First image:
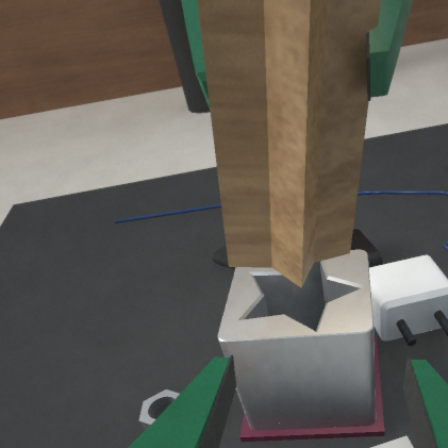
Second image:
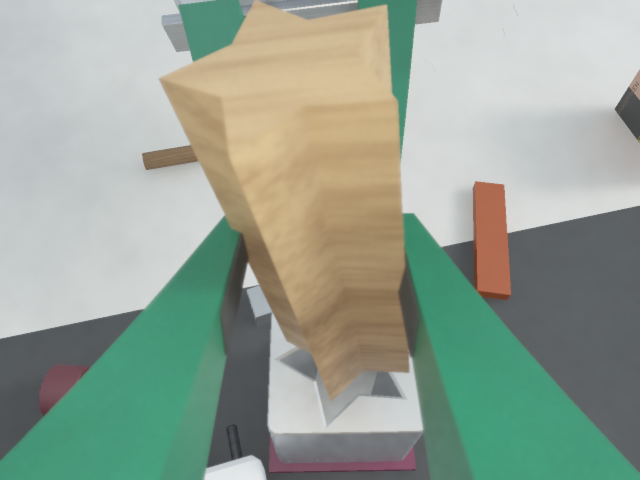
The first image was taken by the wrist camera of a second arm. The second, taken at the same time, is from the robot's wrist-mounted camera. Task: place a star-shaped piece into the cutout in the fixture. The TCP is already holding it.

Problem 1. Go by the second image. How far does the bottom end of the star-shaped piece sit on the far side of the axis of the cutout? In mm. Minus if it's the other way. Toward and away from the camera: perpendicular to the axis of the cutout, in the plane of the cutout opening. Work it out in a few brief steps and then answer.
The second image: lower end at [351, 337], cutout at [345, 358]
The first image: lower end at [286, 248], cutout at [298, 290]
Let g be the gap along the axis, d the offset away from the second image's camera, and s the offset to the right in the second image
s ≈ 1.3 mm
In the second image it looks 6.9 mm out along the axis: 0.35 g + 0.94 d - 0.01 s = 6.9
In the first image it looks 15.0 mm out along the axis: 0.82 g - 0.54 d + 0.19 s = 15.0
Solving: g = 18.3 mm, d = 0.5 mm
So: 0.5
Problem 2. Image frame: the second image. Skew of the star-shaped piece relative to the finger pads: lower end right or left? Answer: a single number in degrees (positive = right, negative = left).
9
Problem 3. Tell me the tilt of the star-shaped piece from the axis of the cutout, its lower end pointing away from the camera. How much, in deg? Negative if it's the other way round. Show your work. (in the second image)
Lower end at [351, 337]
50 mm back along its center line: [331, 254]
If it were straight, that would be at [363, 260]
The difference has a component of 3.5 px away from the camera
At about 3.36 px/mm, that's 3.5 / 3.36 = 1.0 mm
Its upper end leans asin(1.0 / 50) = 1° that way, so its lower end points towards the camera
So: -1
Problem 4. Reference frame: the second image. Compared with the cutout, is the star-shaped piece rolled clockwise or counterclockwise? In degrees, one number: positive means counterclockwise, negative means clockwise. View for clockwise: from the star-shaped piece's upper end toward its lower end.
-2
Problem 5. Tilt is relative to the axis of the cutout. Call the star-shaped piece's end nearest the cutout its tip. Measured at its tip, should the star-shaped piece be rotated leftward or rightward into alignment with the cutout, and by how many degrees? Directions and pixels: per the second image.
Leftward, 10°
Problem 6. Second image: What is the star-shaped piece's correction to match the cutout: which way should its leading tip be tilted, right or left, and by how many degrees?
Left, 10 degrees
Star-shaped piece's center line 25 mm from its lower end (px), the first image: [286, 178]
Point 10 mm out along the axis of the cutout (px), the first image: [294, 268]
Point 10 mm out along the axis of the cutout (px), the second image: [346, 348]
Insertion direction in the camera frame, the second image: [-0.01, 0.55, 0.84]
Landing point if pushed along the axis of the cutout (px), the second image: [348, 357]
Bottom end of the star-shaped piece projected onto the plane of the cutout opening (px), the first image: [294, 291]
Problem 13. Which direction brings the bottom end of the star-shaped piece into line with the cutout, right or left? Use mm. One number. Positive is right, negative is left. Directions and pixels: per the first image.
1.4
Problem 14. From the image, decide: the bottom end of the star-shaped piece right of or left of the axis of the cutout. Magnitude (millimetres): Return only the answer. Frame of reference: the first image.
1.4 mm left
